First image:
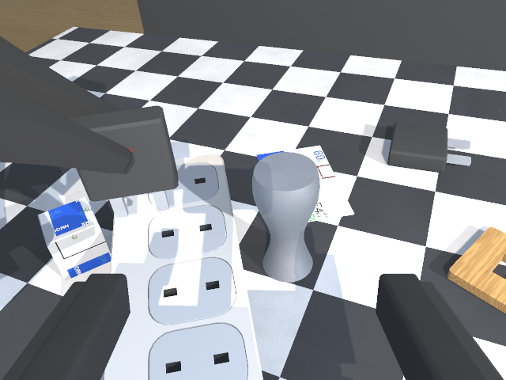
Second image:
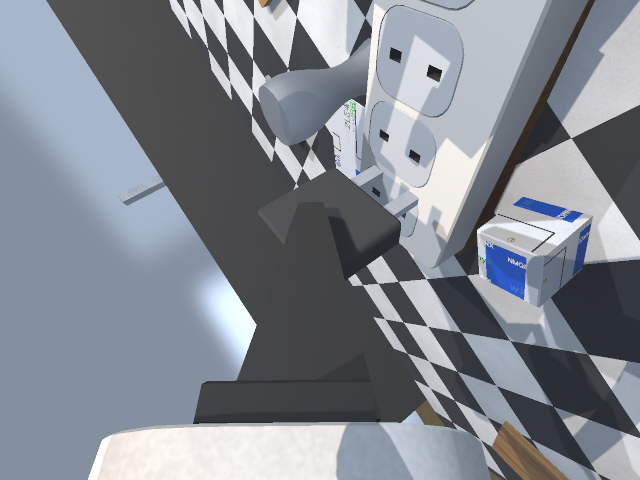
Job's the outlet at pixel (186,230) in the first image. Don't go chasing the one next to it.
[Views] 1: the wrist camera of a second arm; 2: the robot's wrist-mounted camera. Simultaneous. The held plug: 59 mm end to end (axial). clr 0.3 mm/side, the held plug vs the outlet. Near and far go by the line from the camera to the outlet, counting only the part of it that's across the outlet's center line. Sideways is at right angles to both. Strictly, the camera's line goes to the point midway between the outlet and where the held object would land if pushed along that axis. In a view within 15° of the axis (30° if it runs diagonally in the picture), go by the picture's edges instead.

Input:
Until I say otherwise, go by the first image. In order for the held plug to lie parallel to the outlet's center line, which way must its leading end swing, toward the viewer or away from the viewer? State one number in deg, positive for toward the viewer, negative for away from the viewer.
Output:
-5.3

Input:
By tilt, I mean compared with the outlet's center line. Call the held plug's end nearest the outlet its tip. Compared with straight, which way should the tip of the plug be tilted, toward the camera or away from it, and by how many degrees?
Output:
Away from the camera, 5.3°

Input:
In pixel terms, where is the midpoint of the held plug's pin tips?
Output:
(143, 212)

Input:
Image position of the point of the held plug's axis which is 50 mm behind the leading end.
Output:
(118, 134)

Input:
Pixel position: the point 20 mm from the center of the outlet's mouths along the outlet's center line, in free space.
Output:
(181, 207)

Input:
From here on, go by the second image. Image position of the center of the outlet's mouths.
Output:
(398, 145)

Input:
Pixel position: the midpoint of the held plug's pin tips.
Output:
(395, 183)

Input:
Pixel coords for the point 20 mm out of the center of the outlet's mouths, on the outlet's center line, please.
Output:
(368, 160)

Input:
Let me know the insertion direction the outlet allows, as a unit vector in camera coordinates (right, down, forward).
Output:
[0.82, -0.46, 0.35]

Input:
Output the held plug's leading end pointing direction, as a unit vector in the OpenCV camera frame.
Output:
[0.81, -0.52, 0.28]

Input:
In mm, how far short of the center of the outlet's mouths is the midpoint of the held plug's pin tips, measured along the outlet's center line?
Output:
21.2 mm

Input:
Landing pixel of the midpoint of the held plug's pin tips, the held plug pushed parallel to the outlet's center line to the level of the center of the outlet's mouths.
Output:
(428, 165)

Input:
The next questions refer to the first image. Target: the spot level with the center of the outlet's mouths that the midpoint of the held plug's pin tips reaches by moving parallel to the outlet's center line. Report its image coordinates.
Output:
(151, 236)
